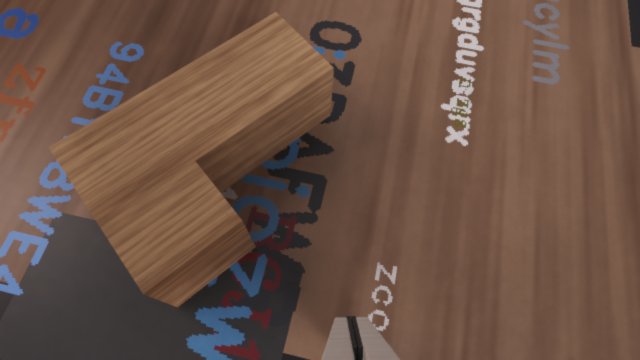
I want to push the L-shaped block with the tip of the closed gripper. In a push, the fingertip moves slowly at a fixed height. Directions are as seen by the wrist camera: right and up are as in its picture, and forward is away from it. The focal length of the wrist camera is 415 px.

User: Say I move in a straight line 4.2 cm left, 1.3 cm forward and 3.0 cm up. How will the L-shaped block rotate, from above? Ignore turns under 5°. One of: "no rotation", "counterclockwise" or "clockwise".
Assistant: clockwise
